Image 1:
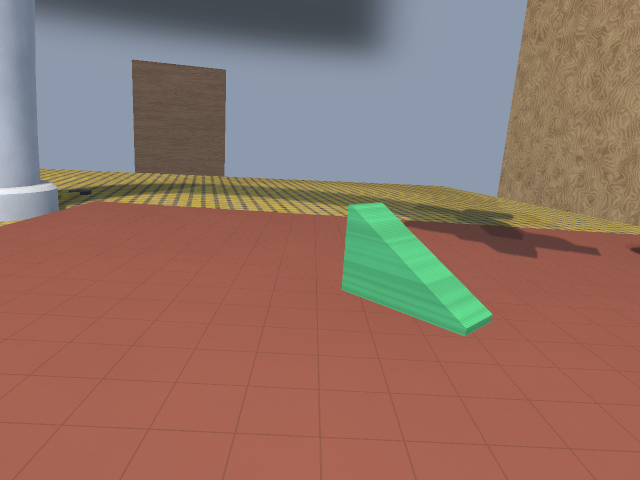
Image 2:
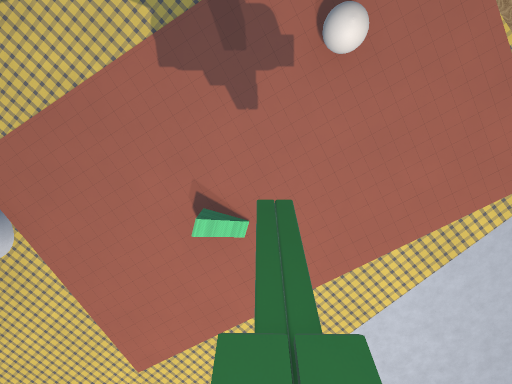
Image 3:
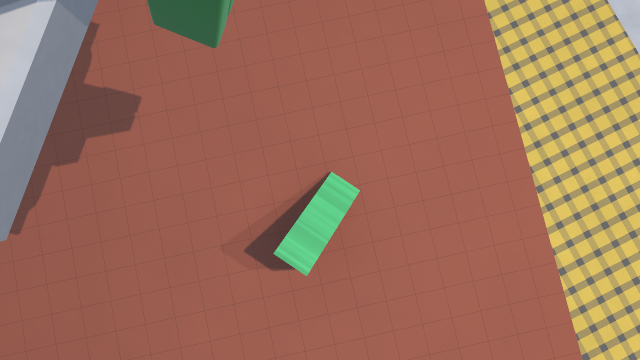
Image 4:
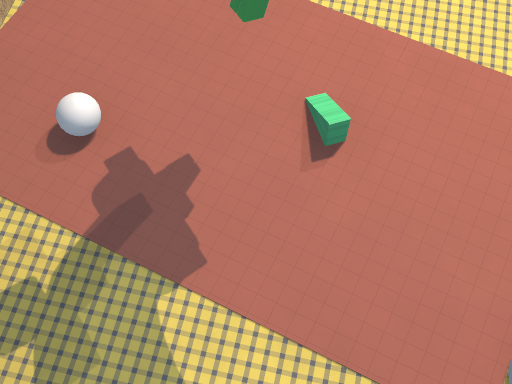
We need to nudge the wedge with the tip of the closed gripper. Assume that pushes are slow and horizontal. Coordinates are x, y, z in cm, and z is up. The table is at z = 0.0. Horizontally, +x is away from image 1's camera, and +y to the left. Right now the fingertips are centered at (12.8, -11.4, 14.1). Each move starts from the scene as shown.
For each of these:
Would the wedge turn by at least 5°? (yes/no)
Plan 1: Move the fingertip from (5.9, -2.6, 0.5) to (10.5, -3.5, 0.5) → yes
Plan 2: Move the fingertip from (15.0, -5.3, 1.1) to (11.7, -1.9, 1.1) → yes
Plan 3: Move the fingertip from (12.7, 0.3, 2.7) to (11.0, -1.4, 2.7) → yes
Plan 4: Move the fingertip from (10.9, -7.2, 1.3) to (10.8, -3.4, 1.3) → yes
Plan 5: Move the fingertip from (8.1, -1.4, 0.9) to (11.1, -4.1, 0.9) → yes
